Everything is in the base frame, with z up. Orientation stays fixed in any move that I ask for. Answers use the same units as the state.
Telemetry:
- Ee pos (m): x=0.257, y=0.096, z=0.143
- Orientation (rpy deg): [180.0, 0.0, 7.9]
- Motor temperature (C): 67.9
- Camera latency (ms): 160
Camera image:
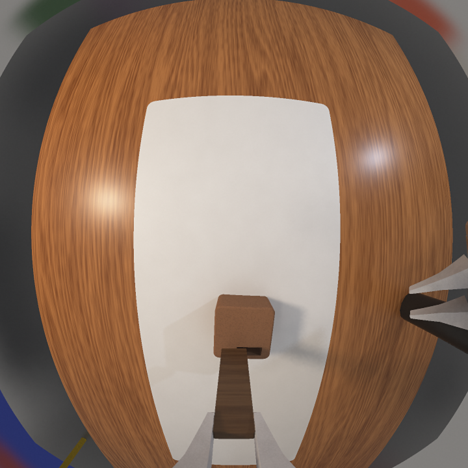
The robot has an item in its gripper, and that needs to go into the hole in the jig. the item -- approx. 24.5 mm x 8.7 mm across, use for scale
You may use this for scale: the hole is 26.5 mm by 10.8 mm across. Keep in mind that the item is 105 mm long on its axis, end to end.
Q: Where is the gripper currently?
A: x=0.257, y=0.096, z=0.143
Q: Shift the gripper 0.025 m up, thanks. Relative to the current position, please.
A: x=0.000, y=0.000, z=0.025
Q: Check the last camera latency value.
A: 160 ms
